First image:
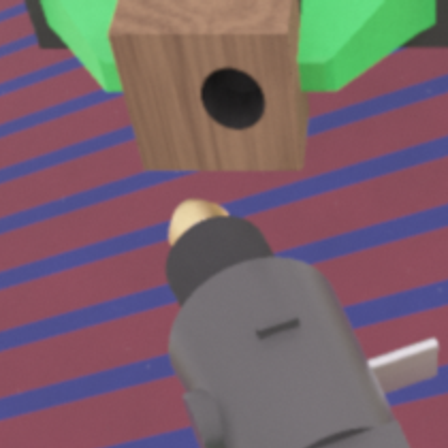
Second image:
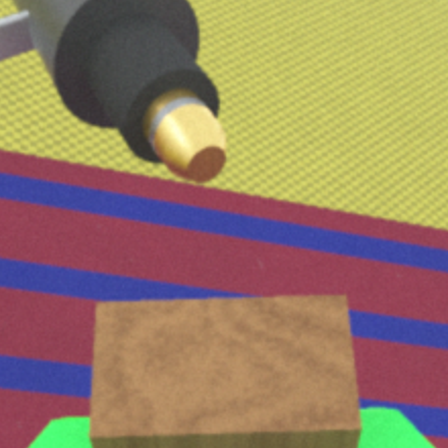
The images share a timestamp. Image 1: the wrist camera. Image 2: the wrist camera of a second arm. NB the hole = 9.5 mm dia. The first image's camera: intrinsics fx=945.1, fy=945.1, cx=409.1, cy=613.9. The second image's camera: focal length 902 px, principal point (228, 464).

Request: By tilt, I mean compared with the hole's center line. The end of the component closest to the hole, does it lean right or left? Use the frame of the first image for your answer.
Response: It leans left.

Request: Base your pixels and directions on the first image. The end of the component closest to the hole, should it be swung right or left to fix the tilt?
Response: It should be swung right.

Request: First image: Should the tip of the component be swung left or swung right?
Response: It should be swung right.

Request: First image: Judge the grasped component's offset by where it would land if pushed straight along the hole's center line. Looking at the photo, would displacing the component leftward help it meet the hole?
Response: No

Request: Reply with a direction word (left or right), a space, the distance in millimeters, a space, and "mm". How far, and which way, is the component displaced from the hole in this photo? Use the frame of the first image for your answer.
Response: left 2.4 mm

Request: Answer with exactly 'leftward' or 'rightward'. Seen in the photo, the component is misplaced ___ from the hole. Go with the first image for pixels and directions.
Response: leftward
